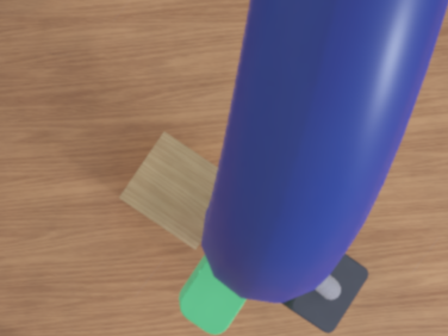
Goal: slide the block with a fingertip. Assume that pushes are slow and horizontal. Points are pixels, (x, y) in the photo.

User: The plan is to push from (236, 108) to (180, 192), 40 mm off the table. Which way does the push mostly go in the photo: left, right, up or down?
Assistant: down

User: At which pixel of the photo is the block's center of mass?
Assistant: (179, 191)

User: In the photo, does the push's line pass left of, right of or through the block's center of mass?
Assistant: Through it

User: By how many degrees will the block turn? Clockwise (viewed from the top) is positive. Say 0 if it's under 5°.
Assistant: 0
